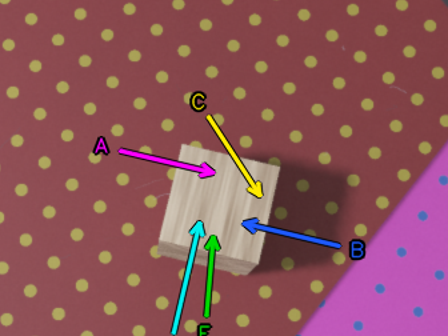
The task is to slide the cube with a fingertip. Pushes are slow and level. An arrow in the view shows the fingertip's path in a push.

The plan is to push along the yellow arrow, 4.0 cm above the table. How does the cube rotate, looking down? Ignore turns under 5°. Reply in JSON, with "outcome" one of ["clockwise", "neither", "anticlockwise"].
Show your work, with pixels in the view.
The push goes from (208, 116) to (259, 195).
In the view, it goes mostly down.
The center of mass is at (215, 212). Projected to the push's height, it's at (218, 205).
The push's line passes right of the center of mass.
Pushing down, right of the center of mass, turns it clockwise.
Answer: {"outcome": "clockwise"}
